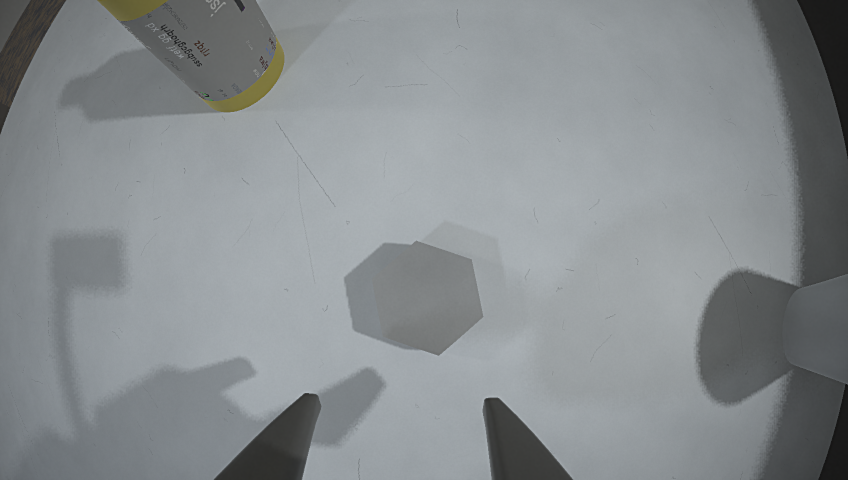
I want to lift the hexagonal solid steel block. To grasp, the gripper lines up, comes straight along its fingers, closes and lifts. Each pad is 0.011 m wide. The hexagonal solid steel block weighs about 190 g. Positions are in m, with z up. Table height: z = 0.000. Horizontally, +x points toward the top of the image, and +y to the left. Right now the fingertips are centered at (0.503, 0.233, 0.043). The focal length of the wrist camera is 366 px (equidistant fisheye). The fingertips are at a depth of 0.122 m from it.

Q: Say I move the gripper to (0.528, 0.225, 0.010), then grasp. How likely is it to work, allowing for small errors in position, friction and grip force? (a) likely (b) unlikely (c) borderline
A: c

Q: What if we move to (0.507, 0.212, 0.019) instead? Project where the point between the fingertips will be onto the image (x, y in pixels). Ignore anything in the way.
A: (454, 380)

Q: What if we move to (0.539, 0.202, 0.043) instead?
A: (486, 305)
